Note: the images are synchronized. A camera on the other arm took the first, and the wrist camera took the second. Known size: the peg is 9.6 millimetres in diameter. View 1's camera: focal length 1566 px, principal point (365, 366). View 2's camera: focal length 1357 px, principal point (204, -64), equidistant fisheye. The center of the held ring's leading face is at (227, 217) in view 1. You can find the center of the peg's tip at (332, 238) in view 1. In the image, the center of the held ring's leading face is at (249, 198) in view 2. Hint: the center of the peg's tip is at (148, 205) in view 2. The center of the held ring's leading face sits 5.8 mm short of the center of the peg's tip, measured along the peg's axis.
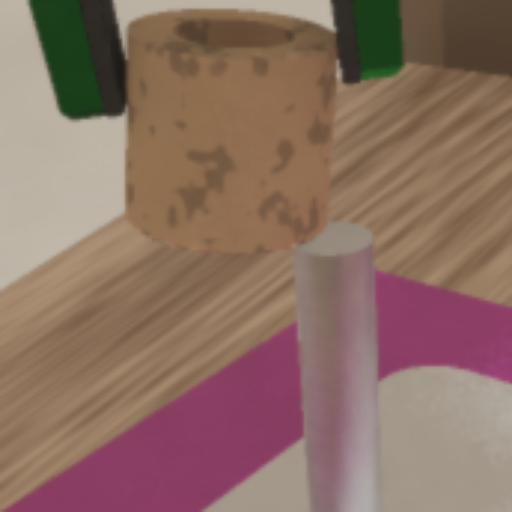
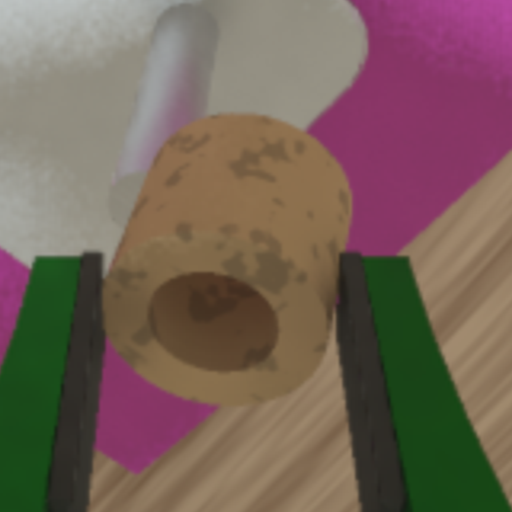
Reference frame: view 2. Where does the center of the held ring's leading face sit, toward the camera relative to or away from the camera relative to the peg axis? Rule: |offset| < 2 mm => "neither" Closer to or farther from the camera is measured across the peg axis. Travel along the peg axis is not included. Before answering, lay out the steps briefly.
View 2: leading end at (249, 198), peg at (148, 205)
View 1: leading end at (227, 217), peg at (332, 238)
Let g be the gap along the axis, d the offset away from view 2's camera, and s the offset to the right in view 2
s ≈ 11.1 mm
In view 2 it looks -3.2 mm out along the axis: 0.56 g + 0.83 d - 0.05 s = -3.2
In view 1 it looks 2.9 mm out along the axis: 0.91 g + 0.41 d + 0.05 s = 2.9
Solving: g = 5.8 mm, d = -7.1 mm
Answer: toward
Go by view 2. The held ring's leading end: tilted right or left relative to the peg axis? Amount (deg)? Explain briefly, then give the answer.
Leading end at (249, 198)
20 mm back along its center line: (214, 316)
If it were straight, that would be at (237, 308)
The difference has a component of 20.7 px left
At about 10.24 px/mm, that's 20.7 / 10.24 = 2.0 mm
Its rear end leans asin(2.0 / 20) = 6° that way, so its leading end points right
Answer: right, 6°
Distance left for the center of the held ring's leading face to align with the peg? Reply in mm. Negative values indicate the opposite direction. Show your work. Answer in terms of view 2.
Leading end at (249, 198), peg at (148, 205)
Gap along the axis ≈ 5.8 mm
Pushed straight on, it lands at (252, 170)
Its miss has a component of 96.7 px right
Scale that way ≈ 8.71 px/mm
Offset = 96.7 / 8.71 = 11.1 mm
Answer: 11.1
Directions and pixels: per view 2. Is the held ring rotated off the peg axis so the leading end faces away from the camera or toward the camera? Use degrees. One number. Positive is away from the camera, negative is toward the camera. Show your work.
If it were straight, the held ring would be seen about 33° from end-on
It's seen about 38° from end-on
Its rear end leans 38 - 33 = 5° away from the camera, so its leading end points toward the camera
Answer: -5
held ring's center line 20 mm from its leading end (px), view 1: (233, 42)
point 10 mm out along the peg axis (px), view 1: (328, 159)
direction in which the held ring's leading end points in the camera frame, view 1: [-0.07, 0.90, 0.42]
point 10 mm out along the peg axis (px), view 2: (137, 255)
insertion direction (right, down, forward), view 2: [0.08, -0.37, 0.93]
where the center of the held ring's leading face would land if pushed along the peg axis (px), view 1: (231, 264)
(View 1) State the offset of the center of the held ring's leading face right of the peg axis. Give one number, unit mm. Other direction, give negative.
-12.0
